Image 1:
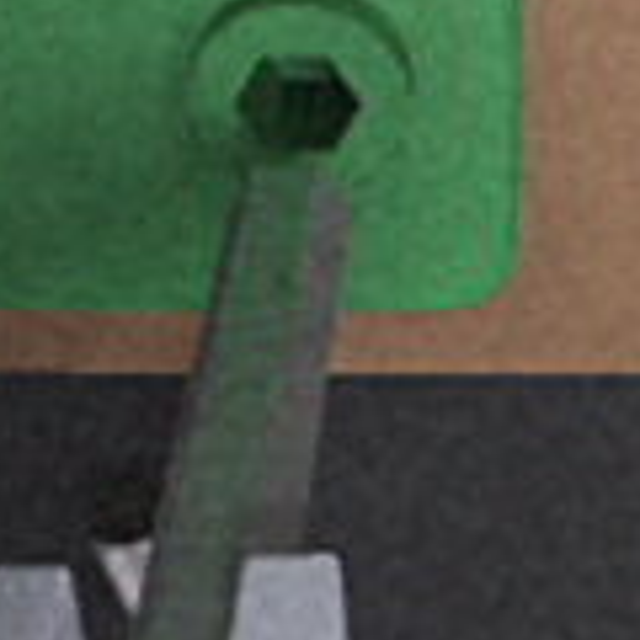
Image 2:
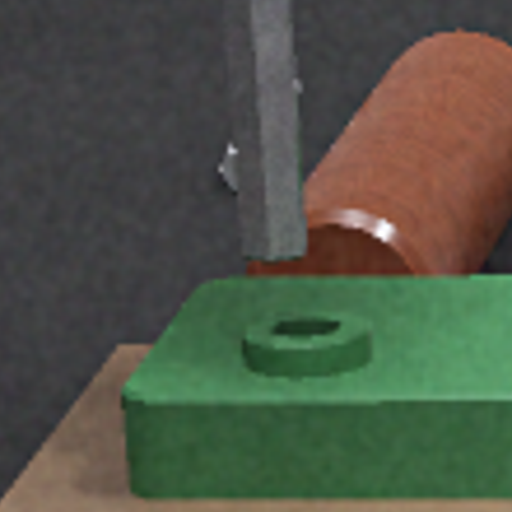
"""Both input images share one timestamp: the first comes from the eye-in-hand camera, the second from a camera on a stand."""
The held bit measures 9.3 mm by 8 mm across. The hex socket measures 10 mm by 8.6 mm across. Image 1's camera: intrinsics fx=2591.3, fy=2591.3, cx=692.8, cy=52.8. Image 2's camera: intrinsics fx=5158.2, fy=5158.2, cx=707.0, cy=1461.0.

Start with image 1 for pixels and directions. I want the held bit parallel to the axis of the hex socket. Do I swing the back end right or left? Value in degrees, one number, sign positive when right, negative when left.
0
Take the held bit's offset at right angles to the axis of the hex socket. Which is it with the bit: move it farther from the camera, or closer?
Move it closer to the camera, 3 mm.
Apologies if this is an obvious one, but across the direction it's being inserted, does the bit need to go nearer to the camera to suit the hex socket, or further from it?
nearer
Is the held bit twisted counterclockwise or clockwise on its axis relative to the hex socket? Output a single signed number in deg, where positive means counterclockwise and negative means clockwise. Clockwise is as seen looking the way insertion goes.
+3
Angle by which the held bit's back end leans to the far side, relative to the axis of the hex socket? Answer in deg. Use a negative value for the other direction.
0
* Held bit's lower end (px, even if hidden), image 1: [290, 209]
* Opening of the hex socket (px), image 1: [297, 104]
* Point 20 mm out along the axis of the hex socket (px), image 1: [268, 250]
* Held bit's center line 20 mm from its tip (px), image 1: [258, 371]
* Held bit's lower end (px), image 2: [275, 255]
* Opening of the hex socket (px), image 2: [306, 327]
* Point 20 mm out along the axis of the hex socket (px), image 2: [294, 174]
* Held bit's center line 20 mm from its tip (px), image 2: [263, 100]
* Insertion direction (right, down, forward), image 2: [0.04, 0.88, 0.47]
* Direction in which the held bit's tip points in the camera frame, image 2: [0.04, 0.88, 0.47]
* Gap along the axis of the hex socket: 10 mm
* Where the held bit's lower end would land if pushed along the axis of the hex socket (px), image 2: [281, 328]
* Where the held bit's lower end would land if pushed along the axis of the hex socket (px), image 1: [303, 140]
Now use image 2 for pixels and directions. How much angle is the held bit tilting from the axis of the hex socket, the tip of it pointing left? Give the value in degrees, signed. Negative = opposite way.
0
